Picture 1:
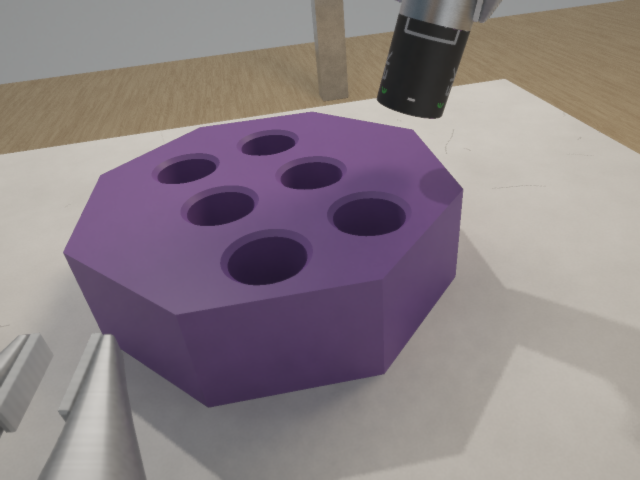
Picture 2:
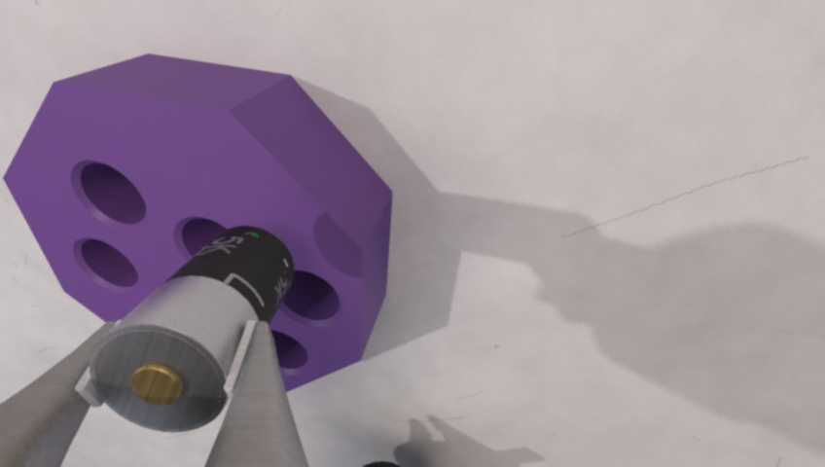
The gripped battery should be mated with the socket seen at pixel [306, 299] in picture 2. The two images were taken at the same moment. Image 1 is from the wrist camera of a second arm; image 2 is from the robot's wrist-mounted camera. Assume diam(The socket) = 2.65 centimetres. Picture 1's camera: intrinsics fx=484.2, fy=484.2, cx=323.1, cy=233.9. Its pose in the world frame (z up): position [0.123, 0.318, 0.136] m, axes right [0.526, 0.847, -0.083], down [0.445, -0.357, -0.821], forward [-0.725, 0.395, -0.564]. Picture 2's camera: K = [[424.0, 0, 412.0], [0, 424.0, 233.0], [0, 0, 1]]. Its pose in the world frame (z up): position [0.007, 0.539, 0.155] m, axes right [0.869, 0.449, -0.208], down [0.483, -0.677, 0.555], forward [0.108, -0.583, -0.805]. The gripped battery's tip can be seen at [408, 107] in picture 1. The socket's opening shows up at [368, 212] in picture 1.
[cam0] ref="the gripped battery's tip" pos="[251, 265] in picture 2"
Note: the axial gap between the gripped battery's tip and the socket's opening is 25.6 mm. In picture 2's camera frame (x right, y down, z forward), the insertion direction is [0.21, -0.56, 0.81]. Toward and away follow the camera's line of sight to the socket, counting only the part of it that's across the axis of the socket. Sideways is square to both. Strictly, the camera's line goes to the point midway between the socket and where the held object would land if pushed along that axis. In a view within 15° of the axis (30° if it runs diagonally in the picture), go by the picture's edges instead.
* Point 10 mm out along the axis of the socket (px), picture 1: [368, 187]
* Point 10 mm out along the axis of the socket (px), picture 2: [295, 317]

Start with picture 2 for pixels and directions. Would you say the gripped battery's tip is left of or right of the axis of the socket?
Left

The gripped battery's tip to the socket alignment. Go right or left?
Right
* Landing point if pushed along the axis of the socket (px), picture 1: [407, 167]

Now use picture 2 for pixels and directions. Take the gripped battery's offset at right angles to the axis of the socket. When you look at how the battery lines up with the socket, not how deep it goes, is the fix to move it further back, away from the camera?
Yes

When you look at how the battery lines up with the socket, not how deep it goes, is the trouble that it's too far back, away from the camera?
No
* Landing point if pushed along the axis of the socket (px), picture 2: [289, 220]

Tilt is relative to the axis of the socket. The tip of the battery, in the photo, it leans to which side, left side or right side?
left

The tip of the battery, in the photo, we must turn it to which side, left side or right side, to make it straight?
right
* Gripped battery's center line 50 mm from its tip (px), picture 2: [158, 382]
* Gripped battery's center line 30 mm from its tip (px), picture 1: [433, 25]

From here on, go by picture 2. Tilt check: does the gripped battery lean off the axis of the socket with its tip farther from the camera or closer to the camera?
Farther

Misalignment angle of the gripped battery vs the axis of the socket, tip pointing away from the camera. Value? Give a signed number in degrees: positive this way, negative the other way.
17.2

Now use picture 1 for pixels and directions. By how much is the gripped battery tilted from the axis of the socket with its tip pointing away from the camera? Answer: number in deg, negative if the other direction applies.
-6.8

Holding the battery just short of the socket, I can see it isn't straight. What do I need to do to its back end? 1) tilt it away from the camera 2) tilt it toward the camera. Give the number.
2
